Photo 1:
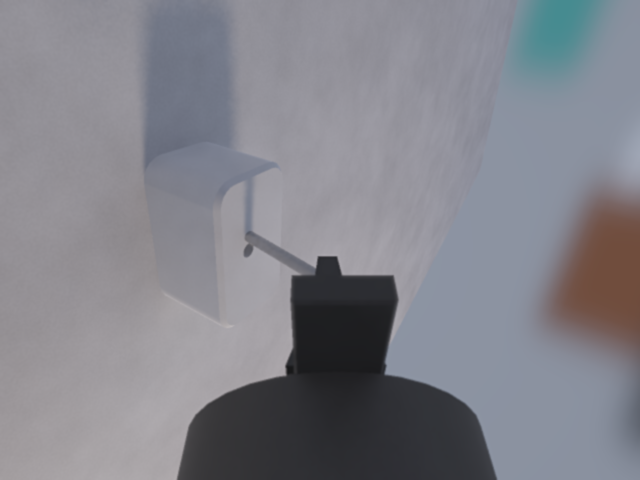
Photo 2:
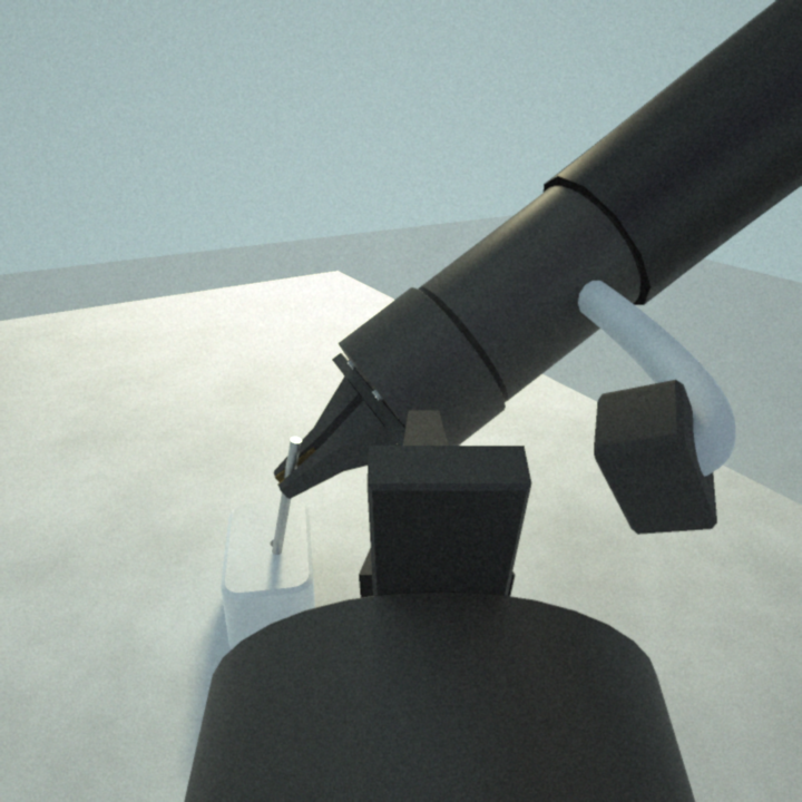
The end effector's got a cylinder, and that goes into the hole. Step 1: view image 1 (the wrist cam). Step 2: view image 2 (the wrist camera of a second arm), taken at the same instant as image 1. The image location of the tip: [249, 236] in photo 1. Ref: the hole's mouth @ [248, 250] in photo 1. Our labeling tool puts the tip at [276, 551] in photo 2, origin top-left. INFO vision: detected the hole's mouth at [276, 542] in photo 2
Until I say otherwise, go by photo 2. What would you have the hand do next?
Swing the cylinder's rear end 11° to the left, pivoting on its tip. Shift the cylinder 6.5 mm away from the viewer. Then guide it straight in.
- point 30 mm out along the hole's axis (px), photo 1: [314, 278]
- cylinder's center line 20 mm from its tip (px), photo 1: [285, 258]
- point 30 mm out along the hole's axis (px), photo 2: [271, 488]
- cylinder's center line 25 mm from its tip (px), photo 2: [284, 506]
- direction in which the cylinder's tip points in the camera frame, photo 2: [-0.22, 0.88, 0.43]
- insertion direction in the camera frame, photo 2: [-0.02, 0.89, 0.46]
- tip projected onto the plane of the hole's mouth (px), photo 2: [276, 552]
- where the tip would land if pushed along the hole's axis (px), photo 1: [248, 235]
